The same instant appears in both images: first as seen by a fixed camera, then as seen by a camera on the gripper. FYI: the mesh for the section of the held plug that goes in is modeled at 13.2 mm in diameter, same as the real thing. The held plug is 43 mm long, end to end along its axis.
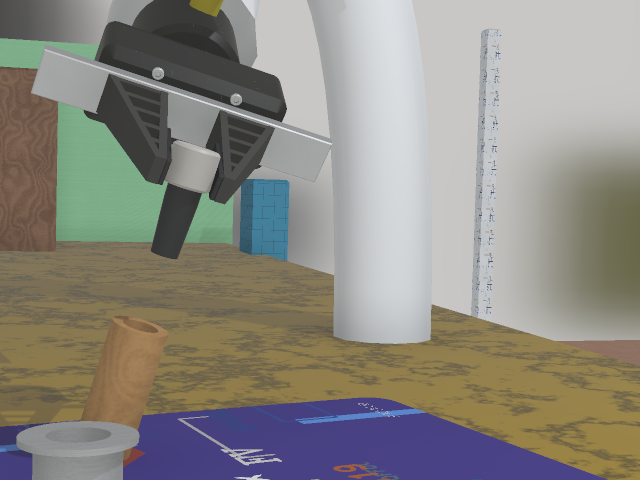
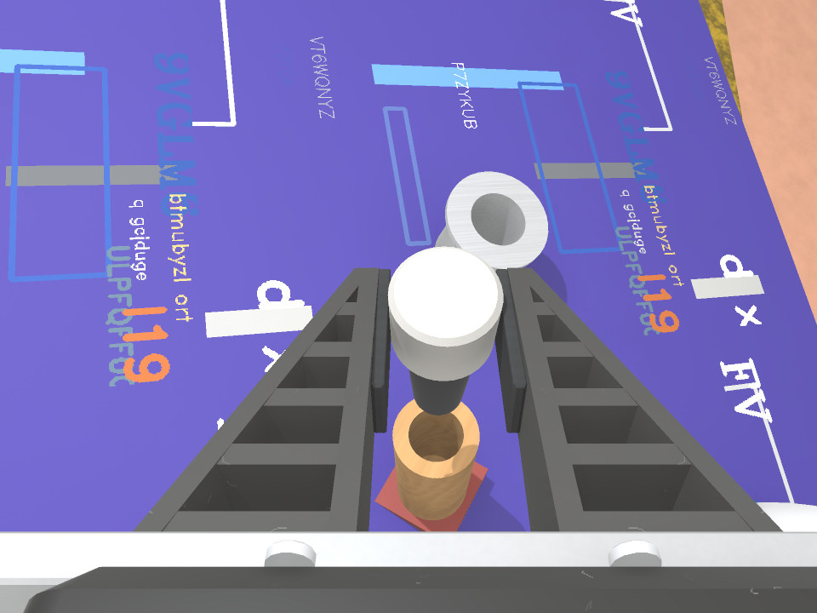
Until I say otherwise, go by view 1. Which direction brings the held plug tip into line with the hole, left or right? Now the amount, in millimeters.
left, 0.3 mm
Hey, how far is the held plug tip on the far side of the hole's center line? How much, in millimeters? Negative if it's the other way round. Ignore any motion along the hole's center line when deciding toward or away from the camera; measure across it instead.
0.1
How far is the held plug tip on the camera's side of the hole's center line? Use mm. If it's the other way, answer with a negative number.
-0.1
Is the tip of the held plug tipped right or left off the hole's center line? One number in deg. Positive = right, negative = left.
0
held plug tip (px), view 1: (164, 254)
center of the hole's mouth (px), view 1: (140, 326)
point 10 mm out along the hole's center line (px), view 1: (148, 301)
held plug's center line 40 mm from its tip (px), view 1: (195, 154)
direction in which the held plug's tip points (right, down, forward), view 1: [-0.31, 0.94, 0.11]
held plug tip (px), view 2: (437, 391)
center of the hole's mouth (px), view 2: (436, 434)
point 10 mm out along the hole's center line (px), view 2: (437, 421)
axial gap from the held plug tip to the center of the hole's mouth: 29.2 mm
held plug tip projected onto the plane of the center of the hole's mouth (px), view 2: (434, 434)
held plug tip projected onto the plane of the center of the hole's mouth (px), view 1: (141, 326)
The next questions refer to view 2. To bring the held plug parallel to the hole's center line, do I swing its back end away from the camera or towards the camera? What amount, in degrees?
0°
